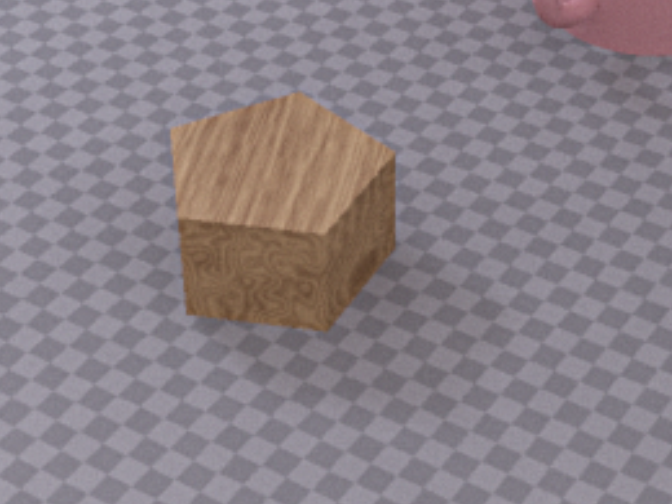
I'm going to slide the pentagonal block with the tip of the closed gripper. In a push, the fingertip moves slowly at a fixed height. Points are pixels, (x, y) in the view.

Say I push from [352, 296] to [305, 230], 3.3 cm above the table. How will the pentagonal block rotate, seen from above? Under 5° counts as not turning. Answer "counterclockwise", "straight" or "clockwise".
straight

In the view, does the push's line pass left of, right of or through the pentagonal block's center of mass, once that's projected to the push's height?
Through it

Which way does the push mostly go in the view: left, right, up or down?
up
